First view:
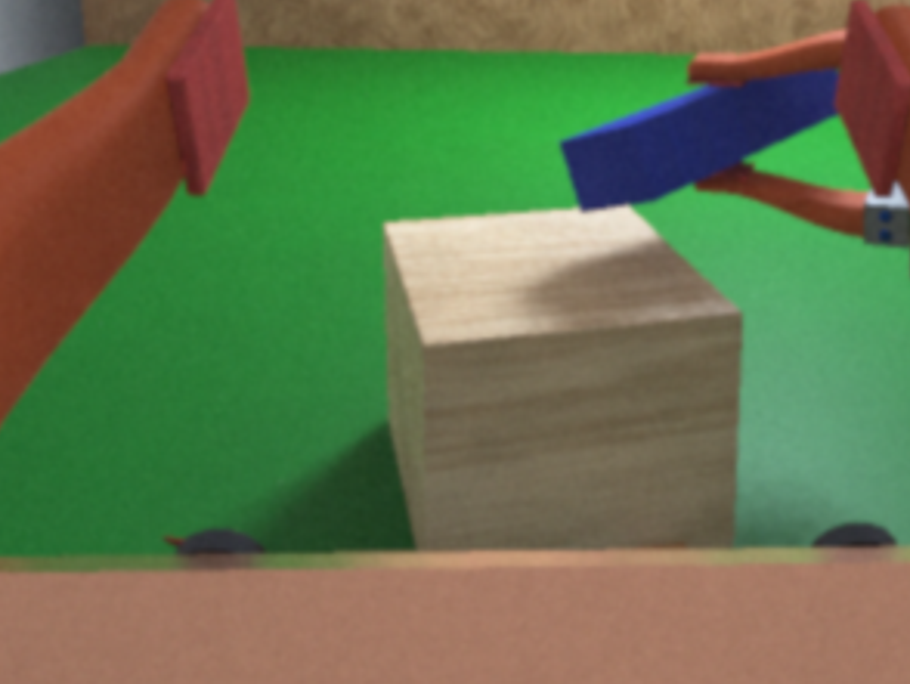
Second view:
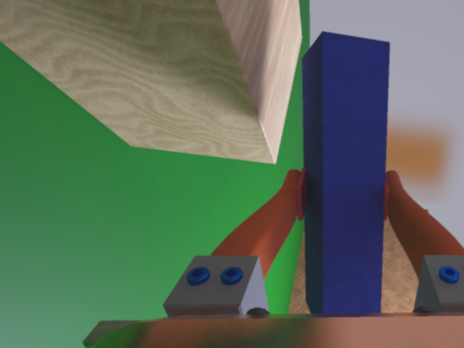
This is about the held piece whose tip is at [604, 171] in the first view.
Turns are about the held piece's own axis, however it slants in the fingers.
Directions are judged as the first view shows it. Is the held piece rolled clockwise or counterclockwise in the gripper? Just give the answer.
counterclockwise
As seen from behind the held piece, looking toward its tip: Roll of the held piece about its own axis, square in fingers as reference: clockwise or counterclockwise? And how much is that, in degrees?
19.1° clockwise
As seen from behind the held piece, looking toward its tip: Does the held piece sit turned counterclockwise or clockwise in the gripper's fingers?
clockwise
